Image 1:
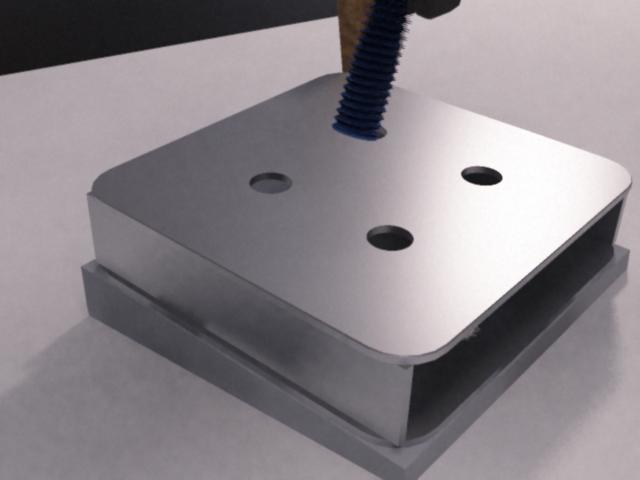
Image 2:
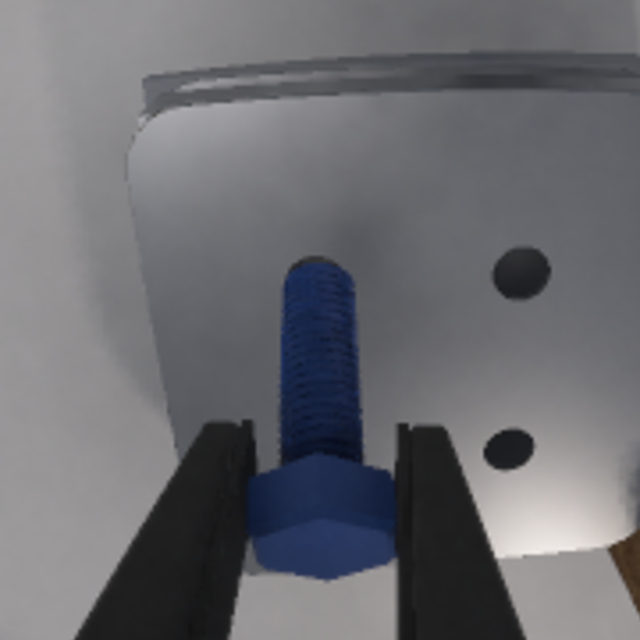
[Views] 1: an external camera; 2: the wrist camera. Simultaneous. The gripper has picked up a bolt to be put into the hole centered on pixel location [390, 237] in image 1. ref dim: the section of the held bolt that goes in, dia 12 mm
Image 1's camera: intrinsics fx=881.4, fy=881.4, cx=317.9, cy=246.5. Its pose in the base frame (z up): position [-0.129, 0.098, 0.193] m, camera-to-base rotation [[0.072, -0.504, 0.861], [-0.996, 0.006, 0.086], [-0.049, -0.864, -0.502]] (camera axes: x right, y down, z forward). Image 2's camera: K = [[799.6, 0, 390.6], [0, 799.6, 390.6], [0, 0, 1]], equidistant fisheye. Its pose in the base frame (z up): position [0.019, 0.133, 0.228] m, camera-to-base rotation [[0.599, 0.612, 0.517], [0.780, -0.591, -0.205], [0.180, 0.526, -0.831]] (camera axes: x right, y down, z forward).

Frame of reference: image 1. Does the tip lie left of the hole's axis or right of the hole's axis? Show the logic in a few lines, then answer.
Tip at (354, 133), hole at (390, 237)
Gap along the axis ≈ 37.2 mm
Pushed straight in, it lands at (347, 260)
Its miss has a component of 40.5 px left
Scale that way ≈ 3.71 px/mm
Offset = 40.5 / 3.71 = 10.9 mm
Final answer: left
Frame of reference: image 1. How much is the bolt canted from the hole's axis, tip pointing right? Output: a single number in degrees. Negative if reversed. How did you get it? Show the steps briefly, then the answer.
Tip at (354, 133)
30 mm back along its center line: (390, 9)
If it were straight, that would be at (360, 11)
The difference has a component of 29.1 px right
At about 4.42 px/mm, that's 29.1 / 4.42 = 6.6 mm
Its back end leans asin(6.6 / 30) = 13° that way, so its tip points left
Final answer: -13
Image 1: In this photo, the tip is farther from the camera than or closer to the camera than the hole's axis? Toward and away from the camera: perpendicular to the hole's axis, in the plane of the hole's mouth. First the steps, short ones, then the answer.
Image 1: tip at (354, 133), hole at (390, 237)
Image 2: tip at (318, 286), hole at (315, 284)
Let g be the gap along the axis, d the offset away from image 1's camera, and s the offset to the right in image 1
s ≈ -10.9 mm
In image 1 it looks 24.3 mm out along the axis: 0.84 g + 0.54 d + 0.01 s = 24.3
In image 2 it looks 0.5 mm across the axis (right is positive): 0.63 d - 0.78 s = 0.5
Solving: g = 37.2 mm, d = -12.7 mm
Final answer: closer
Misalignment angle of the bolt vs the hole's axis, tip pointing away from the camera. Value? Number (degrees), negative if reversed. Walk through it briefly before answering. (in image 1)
If it were straight, the bolt would be seen about 64° from end-on
It's seen about 80° from end-on
Its back end leans 80 - 64 = 16° farther from the camera, so its tip points closer to the camera
Final answer: -16
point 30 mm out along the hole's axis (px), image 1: (398, 139)
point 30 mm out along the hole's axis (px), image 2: (315, 353)
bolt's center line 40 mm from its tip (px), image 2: (323, 503)
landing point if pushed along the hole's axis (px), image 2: (318, 210)
